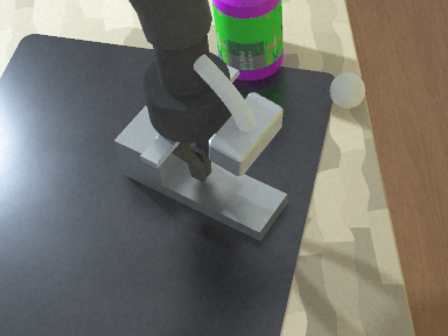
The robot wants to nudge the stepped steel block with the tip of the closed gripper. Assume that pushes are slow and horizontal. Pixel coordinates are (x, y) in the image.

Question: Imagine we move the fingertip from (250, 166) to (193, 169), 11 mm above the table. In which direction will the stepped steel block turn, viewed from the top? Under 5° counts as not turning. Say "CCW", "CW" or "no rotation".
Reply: CW
